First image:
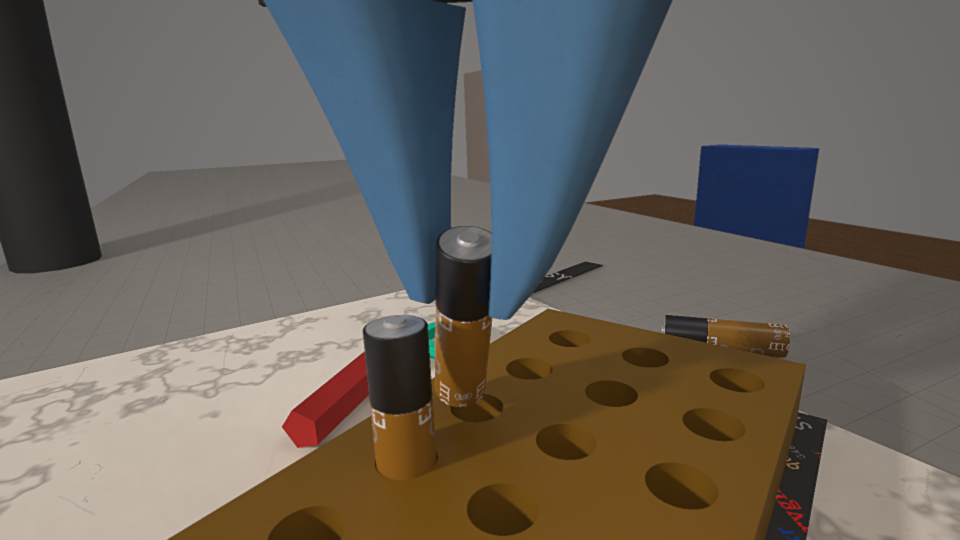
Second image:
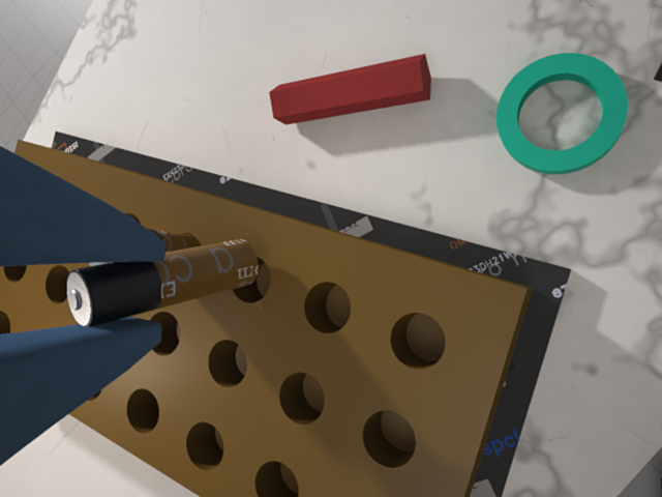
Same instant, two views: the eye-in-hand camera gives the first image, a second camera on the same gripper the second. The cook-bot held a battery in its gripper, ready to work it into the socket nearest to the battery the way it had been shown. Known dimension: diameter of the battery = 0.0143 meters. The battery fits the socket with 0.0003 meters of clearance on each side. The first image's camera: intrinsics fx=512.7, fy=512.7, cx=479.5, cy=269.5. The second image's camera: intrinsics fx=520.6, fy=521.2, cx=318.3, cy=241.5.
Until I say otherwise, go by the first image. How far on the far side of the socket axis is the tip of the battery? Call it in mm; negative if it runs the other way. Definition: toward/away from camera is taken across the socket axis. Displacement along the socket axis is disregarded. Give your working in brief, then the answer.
The first image: tip at (460, 387), socket at (476, 407)
The second image: tip at (243, 262), socket at (250, 279)
Let g be the gap along the axis, d the offset away from the first image's camera, and s the offset to the right in the first image
s ≈ -4.5 mm
In the first image it looks 5.6 mm out along the axis: 0.85 g + 0.52 d + 0.01 s = 5.6
In the second image it looks 2.1 mm out along the axis: 0.55 g - 0.77 d - 0.33 s = 2.1
Solving: g = 5.0 mm, d = 2.7 mm
Final answer: 2.7

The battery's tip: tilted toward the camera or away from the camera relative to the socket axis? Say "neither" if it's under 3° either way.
Away
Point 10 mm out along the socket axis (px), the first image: (475, 375)
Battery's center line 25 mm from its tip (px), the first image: (463, 323)
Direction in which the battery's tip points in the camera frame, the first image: [-0.06, 0.79, 0.61]
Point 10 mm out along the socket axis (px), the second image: (231, 278)
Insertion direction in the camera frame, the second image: [0.43, 0.07, 0.90]
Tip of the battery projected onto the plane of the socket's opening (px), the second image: (252, 262)
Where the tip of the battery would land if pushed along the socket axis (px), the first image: (460, 402)

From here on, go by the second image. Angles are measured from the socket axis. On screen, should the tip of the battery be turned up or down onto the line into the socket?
down

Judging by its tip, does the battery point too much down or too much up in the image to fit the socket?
up

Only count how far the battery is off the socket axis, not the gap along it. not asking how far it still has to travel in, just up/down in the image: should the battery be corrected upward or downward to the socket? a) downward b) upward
a
